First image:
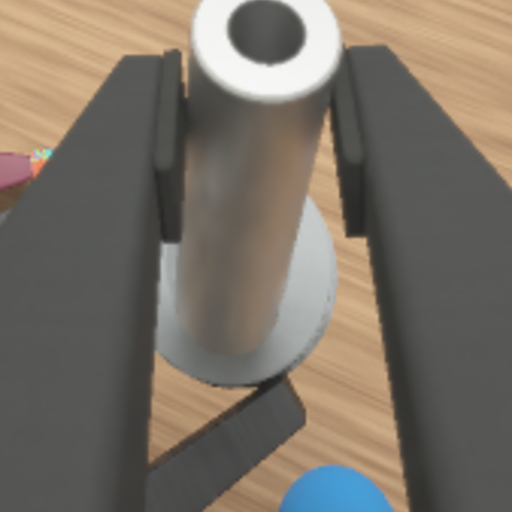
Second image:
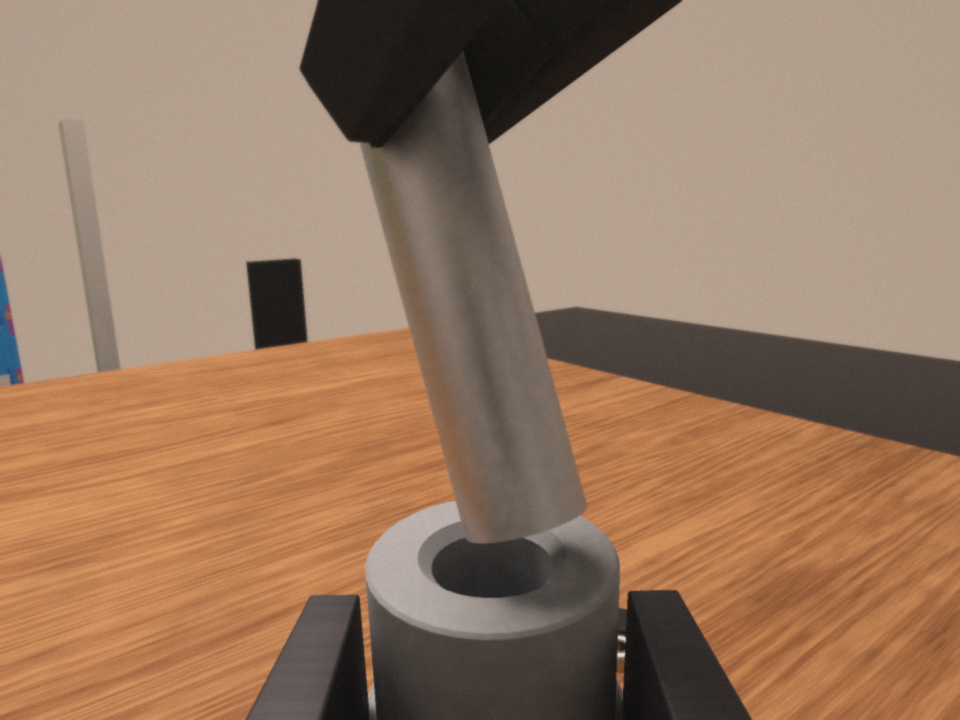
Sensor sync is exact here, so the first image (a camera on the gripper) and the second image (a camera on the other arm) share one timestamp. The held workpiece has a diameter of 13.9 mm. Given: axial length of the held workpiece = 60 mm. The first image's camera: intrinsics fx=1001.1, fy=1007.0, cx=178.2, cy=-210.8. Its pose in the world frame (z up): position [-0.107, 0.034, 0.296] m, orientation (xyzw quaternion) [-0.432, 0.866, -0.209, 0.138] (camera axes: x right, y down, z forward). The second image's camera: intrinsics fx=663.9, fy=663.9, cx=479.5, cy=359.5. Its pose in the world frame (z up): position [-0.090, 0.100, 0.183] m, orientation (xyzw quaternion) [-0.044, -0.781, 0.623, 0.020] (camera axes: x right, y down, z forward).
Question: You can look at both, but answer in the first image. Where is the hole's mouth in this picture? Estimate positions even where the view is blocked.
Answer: (227, 263)
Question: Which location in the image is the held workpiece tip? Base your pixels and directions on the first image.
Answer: (226, 298)
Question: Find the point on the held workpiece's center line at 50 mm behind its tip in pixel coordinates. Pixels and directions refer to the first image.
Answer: (257, 89)
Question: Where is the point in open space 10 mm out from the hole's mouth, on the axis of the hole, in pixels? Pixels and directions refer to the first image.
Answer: (223, 259)
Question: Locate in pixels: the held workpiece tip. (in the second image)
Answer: (526, 520)
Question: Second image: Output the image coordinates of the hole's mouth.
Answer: (492, 553)
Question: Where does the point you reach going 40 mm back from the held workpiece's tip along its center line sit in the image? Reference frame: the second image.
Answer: (431, 173)
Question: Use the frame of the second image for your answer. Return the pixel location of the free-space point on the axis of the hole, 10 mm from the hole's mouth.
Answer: (490, 473)
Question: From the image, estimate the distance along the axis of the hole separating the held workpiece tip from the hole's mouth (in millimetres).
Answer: 5 mm
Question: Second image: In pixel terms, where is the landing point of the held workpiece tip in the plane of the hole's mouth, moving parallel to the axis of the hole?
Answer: (526, 562)
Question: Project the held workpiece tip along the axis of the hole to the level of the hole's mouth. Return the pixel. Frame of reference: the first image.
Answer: (228, 298)
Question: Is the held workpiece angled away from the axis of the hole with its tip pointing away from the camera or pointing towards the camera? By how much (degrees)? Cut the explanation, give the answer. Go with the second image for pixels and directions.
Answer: towards, 16 degrees
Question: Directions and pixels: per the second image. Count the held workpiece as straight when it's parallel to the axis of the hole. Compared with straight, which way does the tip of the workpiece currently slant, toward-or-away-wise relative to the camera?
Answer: Toward the camera
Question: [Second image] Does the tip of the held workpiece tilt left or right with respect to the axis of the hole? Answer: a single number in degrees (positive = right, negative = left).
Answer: 14
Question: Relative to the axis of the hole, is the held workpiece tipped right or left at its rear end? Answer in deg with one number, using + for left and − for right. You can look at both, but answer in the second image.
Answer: 14
